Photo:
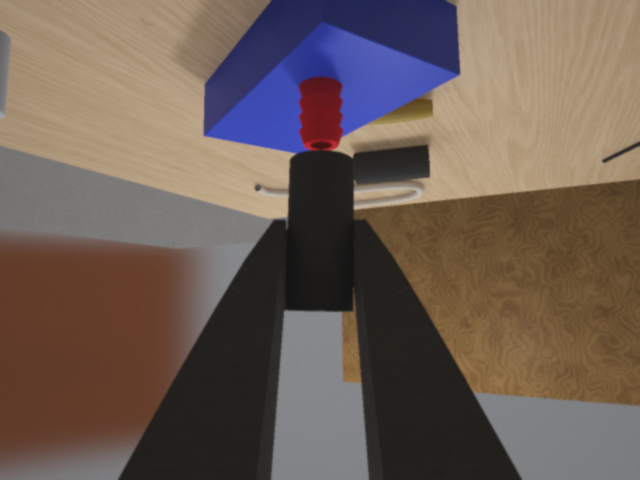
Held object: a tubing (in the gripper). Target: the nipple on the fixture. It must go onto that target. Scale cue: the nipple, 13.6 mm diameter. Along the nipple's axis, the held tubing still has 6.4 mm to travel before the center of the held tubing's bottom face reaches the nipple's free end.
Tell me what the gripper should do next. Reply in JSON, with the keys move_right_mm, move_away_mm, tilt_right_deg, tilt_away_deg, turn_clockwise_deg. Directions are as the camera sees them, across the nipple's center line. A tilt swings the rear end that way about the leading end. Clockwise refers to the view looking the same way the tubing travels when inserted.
{"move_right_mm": -0.1, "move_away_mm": 4.5, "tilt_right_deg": 2, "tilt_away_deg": 3, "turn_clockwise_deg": 0}
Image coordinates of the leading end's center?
[321, 161]
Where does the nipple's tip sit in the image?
[321, 145]
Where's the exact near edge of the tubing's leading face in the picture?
[321, 149]
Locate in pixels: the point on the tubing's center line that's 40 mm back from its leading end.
[319, 299]
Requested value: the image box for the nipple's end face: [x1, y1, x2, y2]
[304, 139, 338, 151]
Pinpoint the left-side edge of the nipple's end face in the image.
[303, 145]
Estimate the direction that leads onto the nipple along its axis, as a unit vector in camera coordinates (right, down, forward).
[-0.01, -0.99, 0.13]
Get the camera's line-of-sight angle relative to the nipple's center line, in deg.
71°
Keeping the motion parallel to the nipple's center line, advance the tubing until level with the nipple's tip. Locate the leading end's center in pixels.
[321, 140]
